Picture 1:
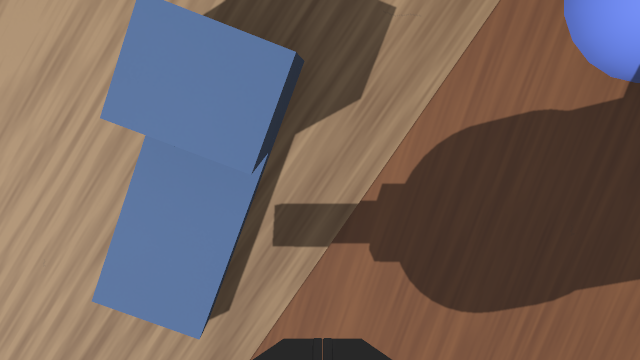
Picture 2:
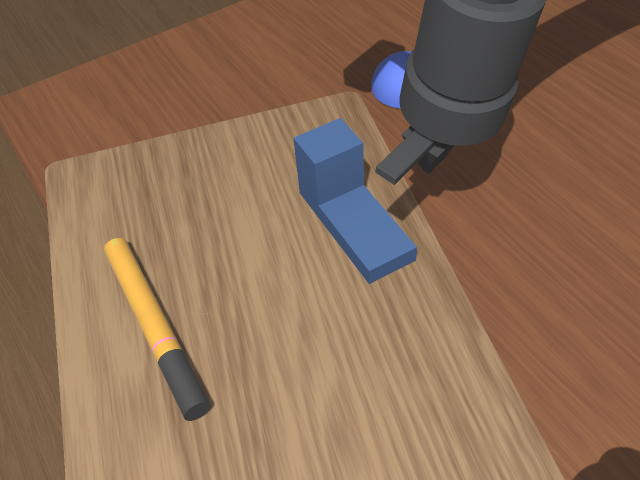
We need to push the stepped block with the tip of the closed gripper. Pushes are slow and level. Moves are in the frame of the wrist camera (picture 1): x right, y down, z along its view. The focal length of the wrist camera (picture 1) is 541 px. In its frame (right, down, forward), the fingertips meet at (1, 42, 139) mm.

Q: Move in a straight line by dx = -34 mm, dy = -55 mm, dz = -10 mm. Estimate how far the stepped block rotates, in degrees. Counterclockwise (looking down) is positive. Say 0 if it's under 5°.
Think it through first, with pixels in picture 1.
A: The push goes from (322, 343) to (179, 123).
In picture 1, it goes mostly up.
The center of mass is at (204, 141). Projected to the push's height, it's at (179, 154).
The push's line passes right of the center of mass.
Pushing up, right of the center of mass, turns it counterclockwise.
Answer: 15
